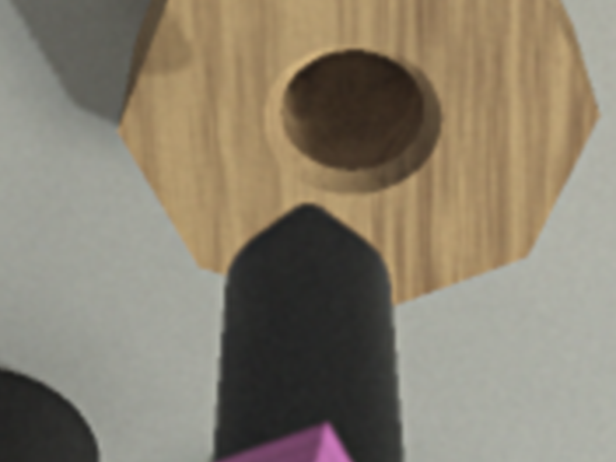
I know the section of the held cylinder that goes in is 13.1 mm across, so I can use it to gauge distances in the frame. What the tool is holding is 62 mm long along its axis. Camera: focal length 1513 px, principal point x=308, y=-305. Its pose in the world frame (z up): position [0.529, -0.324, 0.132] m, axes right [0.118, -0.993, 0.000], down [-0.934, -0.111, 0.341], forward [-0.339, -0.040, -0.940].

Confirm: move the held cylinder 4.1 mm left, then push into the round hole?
No. That move goes the wrong way. Move the held cylinder 4.1 mm right. Then slide it straight in.
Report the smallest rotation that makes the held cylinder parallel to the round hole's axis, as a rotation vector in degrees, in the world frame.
[0, 0, 0]
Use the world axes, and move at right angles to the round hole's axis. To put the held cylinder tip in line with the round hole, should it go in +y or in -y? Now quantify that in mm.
-y, 4.0 mm
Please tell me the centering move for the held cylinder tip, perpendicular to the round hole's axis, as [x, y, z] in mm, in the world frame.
[0.9, -4.0, 0.0]
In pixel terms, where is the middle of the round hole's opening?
x=352, y=121
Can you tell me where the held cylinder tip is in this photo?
x=308, y=221
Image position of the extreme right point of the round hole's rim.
x=425, y=119
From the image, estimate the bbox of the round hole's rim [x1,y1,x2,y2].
[280, 59, 424, 180]
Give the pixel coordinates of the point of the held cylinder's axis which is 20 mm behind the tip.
x=308, y=409
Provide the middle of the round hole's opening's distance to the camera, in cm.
14.4 cm
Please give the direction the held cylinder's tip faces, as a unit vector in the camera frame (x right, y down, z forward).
[0.00, -0.34, 0.94]
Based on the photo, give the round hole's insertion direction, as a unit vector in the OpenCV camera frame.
[0.00, -0.34, 0.94]
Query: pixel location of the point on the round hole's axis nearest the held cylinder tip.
x=357, y=217
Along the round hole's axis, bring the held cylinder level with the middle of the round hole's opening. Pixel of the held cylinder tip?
x=308, y=124
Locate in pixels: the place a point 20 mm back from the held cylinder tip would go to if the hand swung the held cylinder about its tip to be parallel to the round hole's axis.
x=308, y=409
